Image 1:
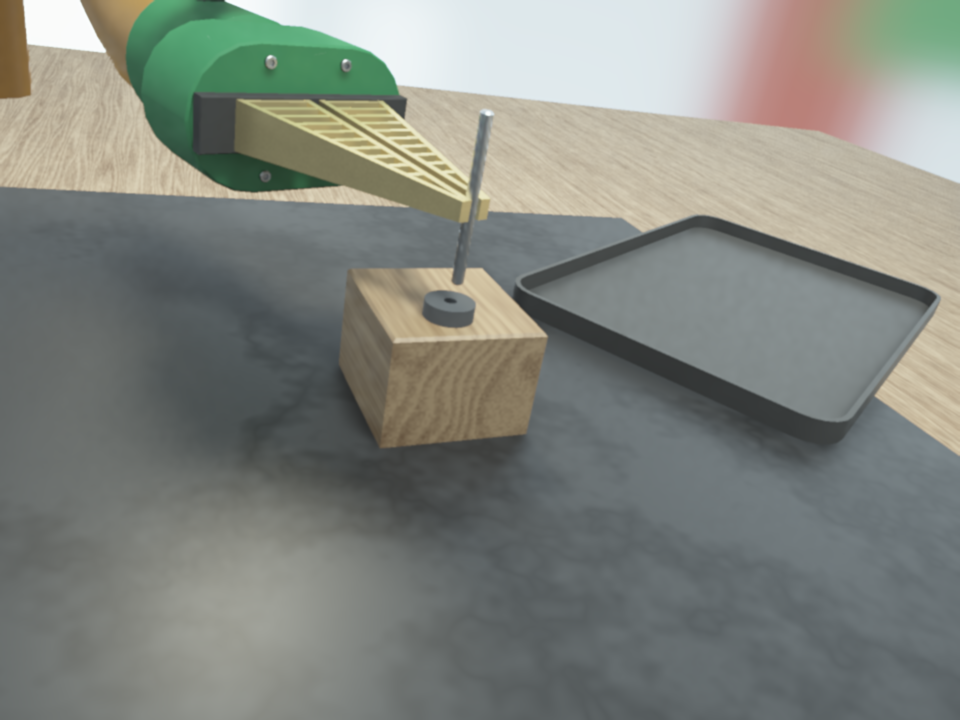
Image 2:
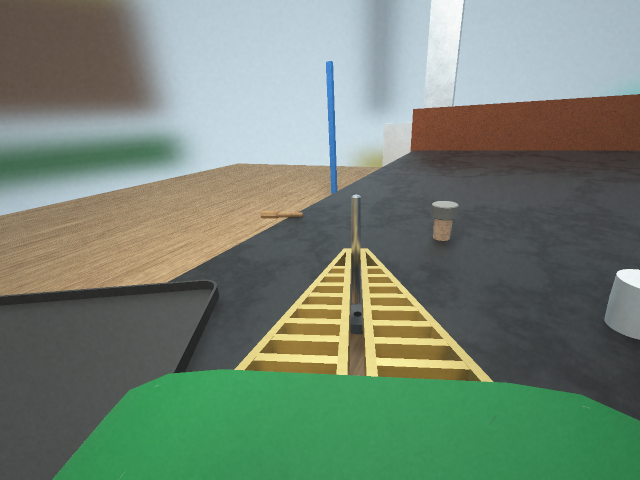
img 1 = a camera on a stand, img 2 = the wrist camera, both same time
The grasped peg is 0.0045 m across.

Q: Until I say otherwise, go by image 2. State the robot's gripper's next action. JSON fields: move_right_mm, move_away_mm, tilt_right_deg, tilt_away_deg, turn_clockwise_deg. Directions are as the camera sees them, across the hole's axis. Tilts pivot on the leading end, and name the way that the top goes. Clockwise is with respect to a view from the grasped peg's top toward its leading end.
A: {"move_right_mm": 1.0, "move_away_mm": -0.9, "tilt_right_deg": -1, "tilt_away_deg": -2, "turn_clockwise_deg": 0}

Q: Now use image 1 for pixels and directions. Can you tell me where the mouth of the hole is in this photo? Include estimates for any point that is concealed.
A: (450, 300)

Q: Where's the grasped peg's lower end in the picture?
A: (457, 283)

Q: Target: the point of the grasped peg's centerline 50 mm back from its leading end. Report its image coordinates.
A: (482, 141)

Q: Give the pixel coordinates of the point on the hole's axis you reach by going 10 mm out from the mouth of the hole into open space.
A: (454, 274)

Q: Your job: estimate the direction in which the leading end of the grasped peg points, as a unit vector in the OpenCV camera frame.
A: [-0.18, 0.86, 0.48]

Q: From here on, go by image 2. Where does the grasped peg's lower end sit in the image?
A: (355, 302)

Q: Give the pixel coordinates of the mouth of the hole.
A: (357, 314)

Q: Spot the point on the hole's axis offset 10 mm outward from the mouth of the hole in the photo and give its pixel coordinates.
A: (357, 298)

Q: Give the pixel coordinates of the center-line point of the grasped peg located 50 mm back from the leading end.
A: (355, 214)

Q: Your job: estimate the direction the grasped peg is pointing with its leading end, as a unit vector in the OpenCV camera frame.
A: [0.04, 0.93, 0.36]

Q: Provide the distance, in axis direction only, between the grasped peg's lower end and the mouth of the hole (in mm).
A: 6.8 mm

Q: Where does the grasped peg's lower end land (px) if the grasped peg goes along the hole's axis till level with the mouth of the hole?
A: (355, 313)

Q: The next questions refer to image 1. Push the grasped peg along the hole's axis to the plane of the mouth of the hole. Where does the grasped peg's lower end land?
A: (454, 301)
